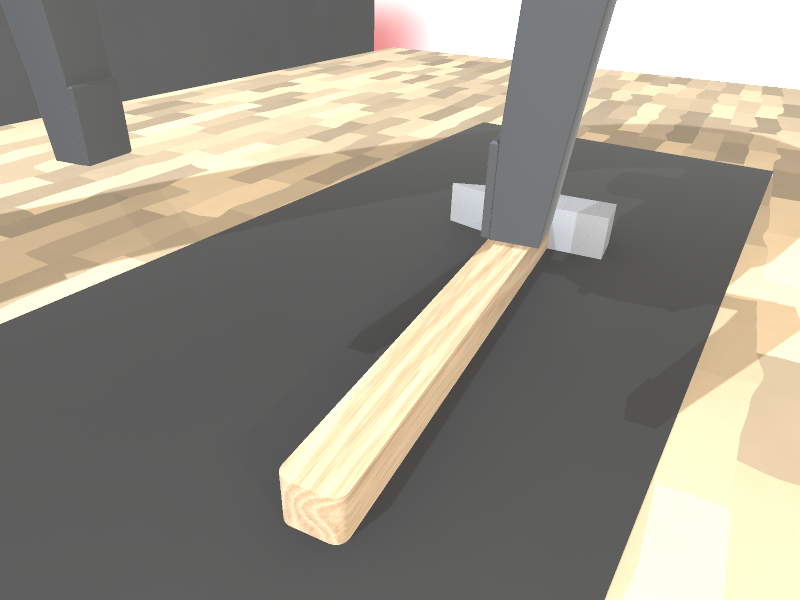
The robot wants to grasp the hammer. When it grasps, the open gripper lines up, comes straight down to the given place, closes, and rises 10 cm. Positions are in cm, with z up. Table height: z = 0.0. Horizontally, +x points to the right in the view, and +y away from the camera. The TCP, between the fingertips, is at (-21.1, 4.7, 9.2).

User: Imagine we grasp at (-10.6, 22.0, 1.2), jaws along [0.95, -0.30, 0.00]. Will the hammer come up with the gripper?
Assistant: Yes
